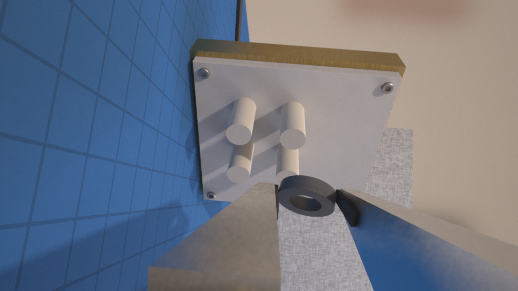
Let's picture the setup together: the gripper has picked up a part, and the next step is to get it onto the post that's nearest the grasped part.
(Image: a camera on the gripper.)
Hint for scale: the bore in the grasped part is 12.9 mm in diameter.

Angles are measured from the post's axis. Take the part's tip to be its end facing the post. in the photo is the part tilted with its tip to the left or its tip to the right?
right
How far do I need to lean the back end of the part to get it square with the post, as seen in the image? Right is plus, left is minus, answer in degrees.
14°
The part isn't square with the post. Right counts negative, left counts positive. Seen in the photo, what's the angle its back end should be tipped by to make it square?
-14°
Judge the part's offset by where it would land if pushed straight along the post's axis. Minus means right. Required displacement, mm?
5.8 mm
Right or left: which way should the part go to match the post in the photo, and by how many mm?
Left, 5.8 mm
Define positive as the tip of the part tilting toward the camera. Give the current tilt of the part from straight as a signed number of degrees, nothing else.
17
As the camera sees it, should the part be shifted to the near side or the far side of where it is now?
the near side
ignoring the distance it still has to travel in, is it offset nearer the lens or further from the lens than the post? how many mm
further from the lens, 3.6 mm
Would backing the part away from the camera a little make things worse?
Yes
